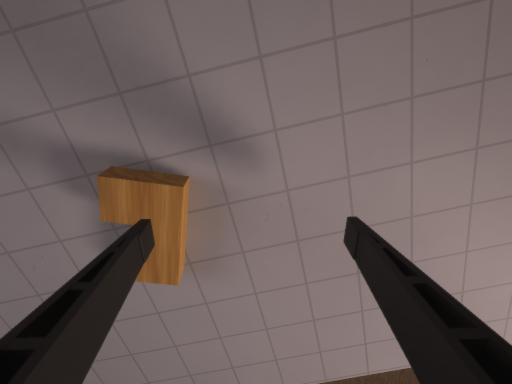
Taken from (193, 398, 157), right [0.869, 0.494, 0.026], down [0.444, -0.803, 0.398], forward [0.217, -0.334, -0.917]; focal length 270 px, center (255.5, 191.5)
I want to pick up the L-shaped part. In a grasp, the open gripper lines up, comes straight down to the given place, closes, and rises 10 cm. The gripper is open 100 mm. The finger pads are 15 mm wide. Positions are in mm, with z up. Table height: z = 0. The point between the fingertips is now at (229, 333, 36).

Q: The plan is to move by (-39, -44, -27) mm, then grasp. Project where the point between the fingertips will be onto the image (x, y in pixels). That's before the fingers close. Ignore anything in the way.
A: (161, 235)

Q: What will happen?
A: It's held firmly, and lifts cleanly.

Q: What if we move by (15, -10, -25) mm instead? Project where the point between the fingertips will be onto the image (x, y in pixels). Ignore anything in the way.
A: (262, 230)

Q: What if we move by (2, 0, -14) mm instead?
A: (252, 219)

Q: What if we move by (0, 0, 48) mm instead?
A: (250, 302)

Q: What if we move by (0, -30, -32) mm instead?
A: (227, 239)

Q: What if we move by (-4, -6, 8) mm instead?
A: (236, 246)
